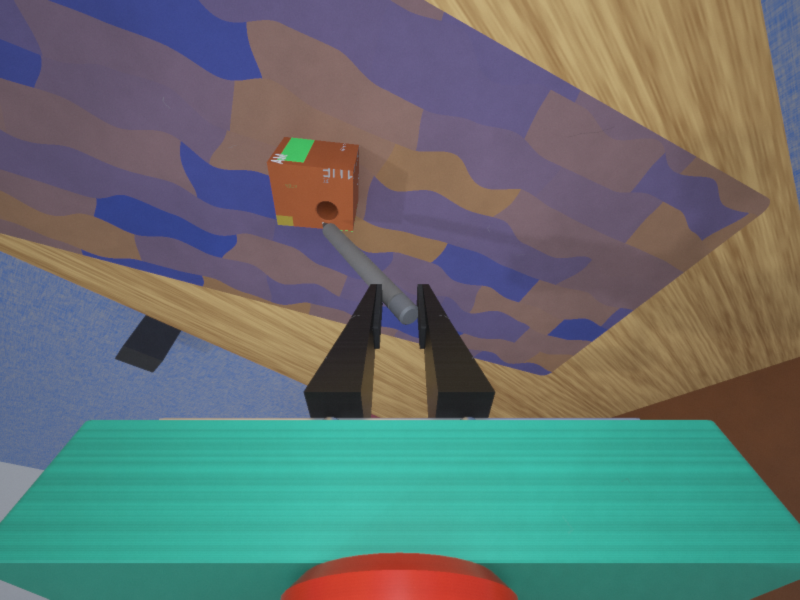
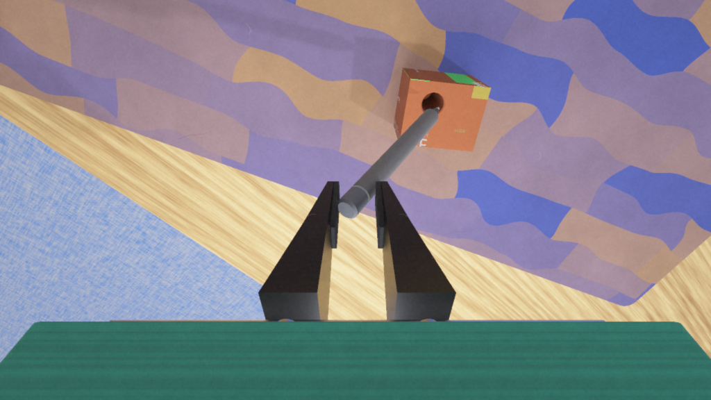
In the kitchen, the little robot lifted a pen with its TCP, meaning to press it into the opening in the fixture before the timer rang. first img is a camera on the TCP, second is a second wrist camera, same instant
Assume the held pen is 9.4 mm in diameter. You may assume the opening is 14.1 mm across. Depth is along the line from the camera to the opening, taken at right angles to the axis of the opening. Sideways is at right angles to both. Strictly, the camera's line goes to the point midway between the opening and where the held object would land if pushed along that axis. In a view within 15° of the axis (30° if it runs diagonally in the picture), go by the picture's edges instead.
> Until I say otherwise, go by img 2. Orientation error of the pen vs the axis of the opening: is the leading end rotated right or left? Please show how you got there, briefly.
Leading end at (438,108)
50 mm back along its center line: (406,143)
If it were straight, that would be at (459,135)
The difference has a component of 49.4 px left
At about 2.02 px/mm, that's 49.4 / 2.02 = 24.5 mm
Its rear end leans asin(24.5 / 50) = 29° that way, so its leading end points right
So: right
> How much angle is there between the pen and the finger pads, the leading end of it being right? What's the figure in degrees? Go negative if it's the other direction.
29
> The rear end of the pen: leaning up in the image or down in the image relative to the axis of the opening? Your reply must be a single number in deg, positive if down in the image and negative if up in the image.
8
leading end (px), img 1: (322,222)
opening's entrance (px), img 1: (327,211)
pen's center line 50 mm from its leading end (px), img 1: (353,255)
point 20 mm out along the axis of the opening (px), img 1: (322,228)
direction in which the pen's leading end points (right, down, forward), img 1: [-0.49, -0.51, 0.71]
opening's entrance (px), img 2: (432,103)
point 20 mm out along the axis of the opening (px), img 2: (439,112)
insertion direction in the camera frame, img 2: [0.00, -0.49, 0.87]
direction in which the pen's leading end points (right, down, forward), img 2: [0.49, -0.54, 0.68]
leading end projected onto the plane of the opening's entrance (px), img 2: (434,102)
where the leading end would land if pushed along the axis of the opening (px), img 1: (325,212)
